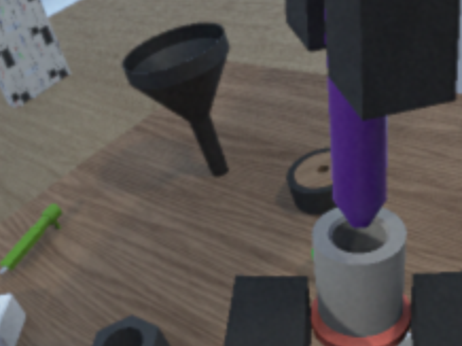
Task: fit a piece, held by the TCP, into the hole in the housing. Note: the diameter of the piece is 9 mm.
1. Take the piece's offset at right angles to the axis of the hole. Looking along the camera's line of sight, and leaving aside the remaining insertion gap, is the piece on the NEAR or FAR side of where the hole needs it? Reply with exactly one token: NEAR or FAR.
FAR
